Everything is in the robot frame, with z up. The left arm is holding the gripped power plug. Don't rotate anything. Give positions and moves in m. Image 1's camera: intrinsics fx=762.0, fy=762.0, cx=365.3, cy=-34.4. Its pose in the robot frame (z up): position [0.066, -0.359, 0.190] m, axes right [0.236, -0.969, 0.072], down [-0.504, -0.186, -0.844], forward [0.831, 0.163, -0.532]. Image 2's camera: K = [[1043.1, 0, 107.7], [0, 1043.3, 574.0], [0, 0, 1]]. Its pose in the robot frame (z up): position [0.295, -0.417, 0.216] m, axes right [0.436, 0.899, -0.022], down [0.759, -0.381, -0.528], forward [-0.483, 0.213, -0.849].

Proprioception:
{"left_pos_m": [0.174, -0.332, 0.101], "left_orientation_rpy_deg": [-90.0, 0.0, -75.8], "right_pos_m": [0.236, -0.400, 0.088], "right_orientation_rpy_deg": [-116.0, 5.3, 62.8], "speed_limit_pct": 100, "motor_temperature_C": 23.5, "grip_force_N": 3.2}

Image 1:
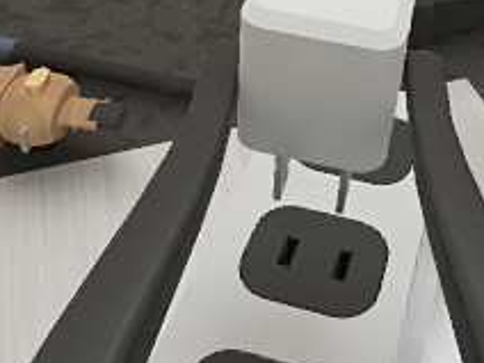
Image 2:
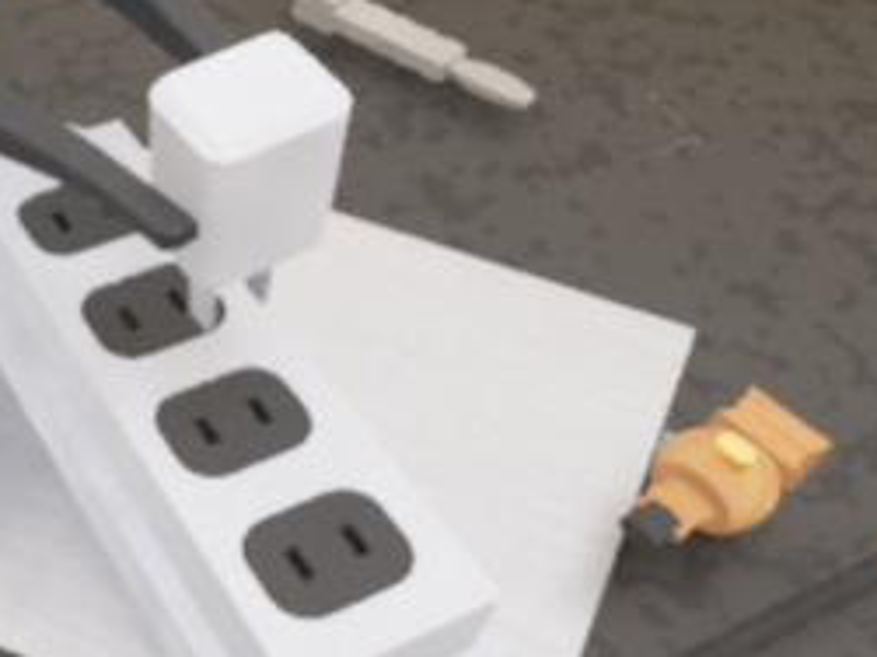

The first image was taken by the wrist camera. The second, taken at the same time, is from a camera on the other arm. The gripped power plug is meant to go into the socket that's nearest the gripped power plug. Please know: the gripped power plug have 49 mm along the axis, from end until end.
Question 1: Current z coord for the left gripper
0.101 m
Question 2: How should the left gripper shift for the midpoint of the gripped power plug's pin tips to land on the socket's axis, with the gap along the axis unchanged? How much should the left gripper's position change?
[0.006, 0.000, 0.000]
